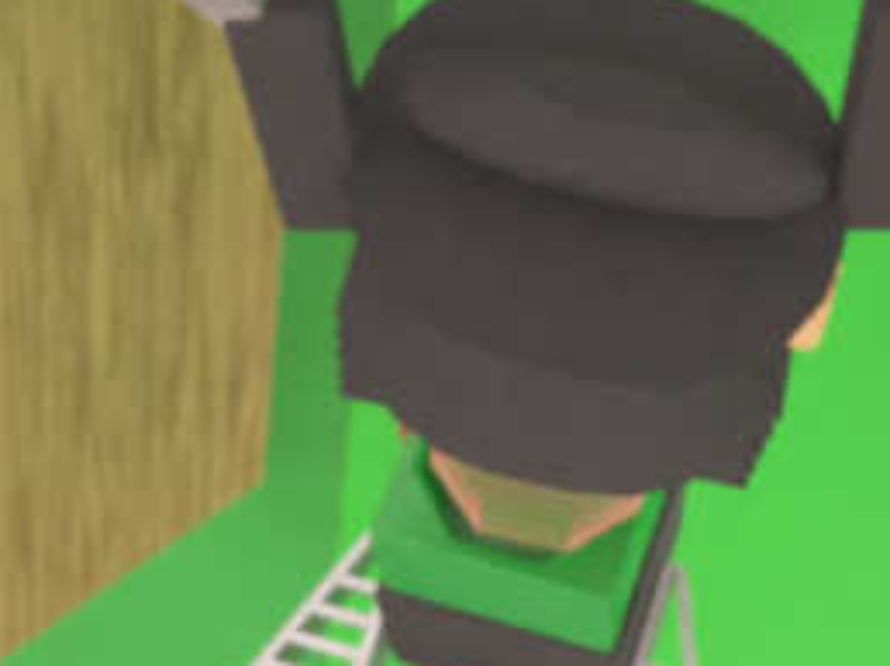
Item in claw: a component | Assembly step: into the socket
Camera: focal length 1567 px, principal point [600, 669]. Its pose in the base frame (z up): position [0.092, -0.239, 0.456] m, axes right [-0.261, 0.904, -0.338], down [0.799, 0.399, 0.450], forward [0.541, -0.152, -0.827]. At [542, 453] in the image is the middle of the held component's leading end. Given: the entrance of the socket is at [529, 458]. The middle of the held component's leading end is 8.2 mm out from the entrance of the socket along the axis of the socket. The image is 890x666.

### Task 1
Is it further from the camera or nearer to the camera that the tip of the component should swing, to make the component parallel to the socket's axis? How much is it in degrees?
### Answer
nearer, 2.9°
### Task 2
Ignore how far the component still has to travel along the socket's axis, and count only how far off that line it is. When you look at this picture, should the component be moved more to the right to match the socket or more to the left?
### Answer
left
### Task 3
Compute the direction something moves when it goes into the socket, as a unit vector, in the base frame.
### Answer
[0.79, 0.00, -0.61]
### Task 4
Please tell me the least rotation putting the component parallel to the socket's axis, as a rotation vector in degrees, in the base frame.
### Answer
[5, 1, 6]
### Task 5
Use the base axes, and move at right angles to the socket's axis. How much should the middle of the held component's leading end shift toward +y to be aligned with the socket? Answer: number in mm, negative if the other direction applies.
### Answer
-3.6
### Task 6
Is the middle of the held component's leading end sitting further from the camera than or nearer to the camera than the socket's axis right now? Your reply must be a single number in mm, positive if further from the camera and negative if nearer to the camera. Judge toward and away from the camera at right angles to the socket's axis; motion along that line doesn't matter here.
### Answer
-3.9
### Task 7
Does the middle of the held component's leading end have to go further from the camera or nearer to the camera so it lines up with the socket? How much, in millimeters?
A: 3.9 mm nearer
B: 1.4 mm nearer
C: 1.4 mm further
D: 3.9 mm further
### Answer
D
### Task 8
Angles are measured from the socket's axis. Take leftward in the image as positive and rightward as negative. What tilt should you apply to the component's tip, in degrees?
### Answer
-7.1°
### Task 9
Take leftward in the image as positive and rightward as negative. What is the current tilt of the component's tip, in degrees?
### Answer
7.1°
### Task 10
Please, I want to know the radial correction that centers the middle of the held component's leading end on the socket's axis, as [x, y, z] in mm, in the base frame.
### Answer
[-1.5, -3.6, -1.9]
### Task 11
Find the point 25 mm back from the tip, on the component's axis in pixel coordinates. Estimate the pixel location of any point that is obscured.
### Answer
[561, 361]
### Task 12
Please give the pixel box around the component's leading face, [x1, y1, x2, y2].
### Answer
[438, 361, 644, 548]
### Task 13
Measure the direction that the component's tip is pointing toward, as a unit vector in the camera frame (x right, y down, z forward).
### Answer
[-0.13, 0.32, 0.94]
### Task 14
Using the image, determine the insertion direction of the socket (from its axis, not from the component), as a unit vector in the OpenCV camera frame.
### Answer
[0.00, 0.36, 0.93]
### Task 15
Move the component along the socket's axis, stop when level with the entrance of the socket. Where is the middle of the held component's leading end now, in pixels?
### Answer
[544, 481]
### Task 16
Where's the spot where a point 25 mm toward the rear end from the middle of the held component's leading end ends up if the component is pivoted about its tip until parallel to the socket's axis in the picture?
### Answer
[535, 353]
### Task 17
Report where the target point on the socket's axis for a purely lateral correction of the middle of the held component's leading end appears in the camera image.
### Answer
[527, 429]
